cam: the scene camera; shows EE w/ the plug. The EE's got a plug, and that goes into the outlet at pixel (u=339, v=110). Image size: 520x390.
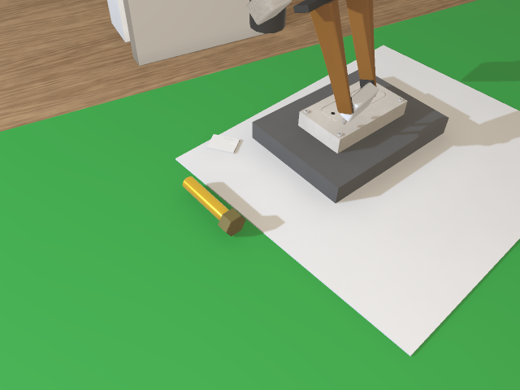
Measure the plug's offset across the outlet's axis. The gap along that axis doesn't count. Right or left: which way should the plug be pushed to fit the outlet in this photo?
It should be pushed to the left.
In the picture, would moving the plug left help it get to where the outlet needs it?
Yes
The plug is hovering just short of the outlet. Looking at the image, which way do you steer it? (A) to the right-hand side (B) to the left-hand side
B
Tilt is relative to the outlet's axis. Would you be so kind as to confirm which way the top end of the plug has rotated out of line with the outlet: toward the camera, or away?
Toward
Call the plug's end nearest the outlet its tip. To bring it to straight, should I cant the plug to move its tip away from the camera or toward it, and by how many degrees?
Tip toward the camera, 14.9°
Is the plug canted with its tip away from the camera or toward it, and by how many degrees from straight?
Tip away from the camera, 14.9°
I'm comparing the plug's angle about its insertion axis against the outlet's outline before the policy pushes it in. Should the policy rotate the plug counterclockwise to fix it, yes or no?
No.
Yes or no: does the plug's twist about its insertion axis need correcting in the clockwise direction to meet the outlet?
Yes
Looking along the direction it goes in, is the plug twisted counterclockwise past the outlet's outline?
Yes.
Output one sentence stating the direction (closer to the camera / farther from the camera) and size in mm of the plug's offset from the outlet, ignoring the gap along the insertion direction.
The plug is 24.1 mm closer to the camera.
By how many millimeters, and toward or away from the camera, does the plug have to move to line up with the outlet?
24.1 mm away from the camera.
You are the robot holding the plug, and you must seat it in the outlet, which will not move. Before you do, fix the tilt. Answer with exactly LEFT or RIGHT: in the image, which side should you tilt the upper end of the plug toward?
LEFT
